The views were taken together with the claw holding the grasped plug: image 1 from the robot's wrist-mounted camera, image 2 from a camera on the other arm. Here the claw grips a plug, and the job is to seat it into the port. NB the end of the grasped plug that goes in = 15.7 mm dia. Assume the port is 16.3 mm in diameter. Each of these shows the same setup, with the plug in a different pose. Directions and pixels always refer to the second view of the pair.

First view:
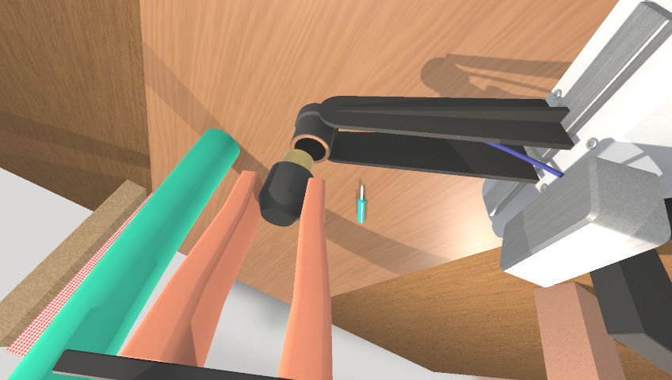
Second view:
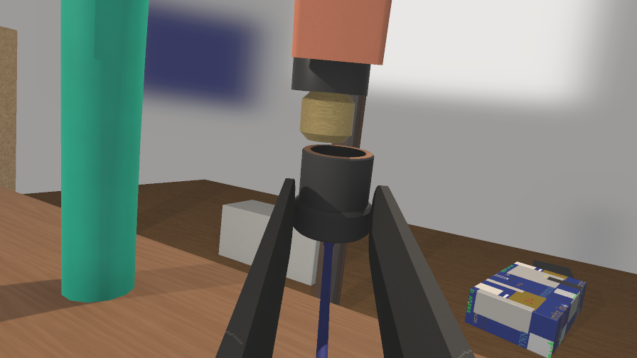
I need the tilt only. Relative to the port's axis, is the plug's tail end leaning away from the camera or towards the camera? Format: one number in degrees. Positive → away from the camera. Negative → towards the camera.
+3
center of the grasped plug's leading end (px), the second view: (324, 140)

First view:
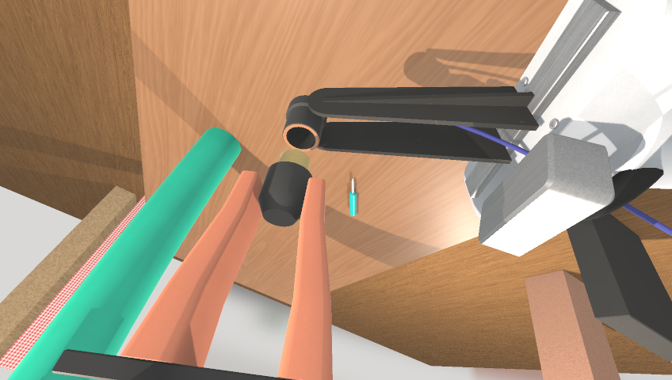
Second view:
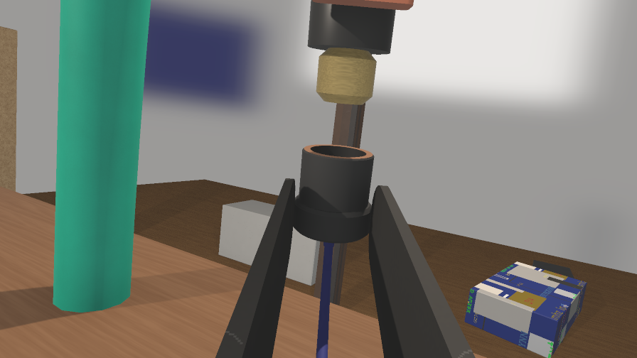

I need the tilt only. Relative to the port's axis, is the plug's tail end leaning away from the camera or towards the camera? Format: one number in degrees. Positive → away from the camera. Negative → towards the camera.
0
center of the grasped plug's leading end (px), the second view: (343, 102)

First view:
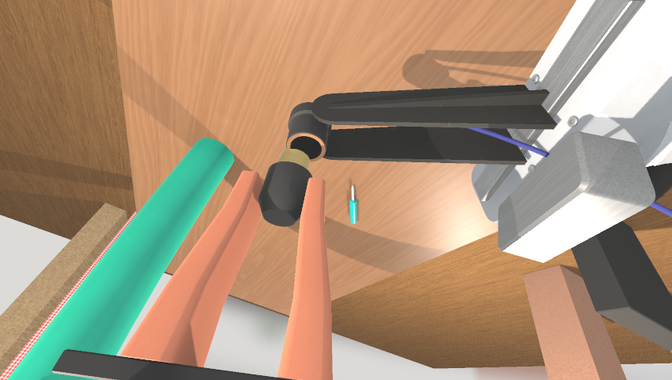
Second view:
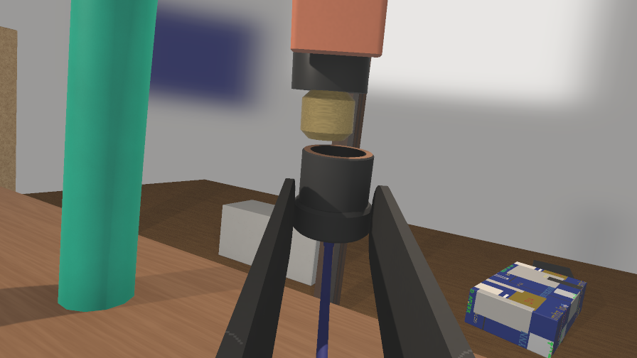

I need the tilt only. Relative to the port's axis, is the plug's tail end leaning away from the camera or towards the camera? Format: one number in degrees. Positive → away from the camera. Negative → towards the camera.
+3
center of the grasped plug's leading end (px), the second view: (325, 138)

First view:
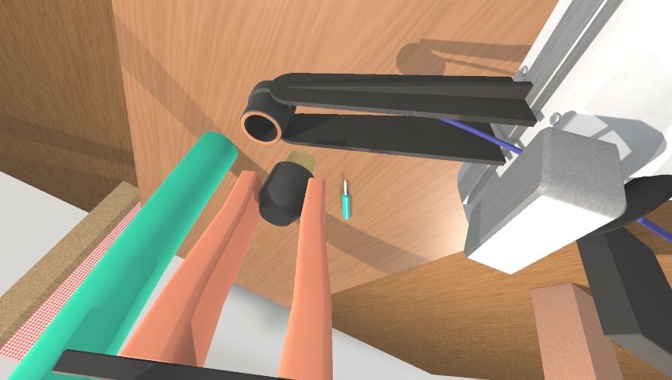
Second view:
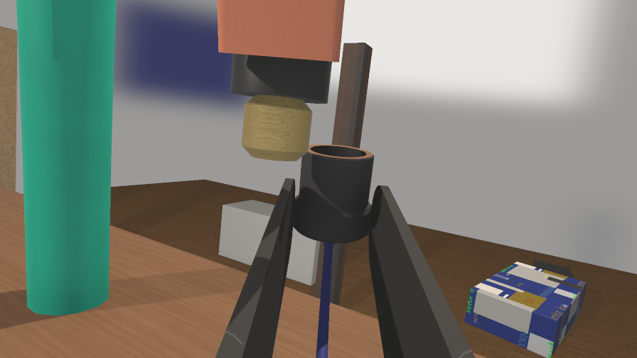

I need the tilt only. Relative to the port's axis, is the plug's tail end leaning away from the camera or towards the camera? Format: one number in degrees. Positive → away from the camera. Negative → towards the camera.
+7
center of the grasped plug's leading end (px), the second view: (274, 157)
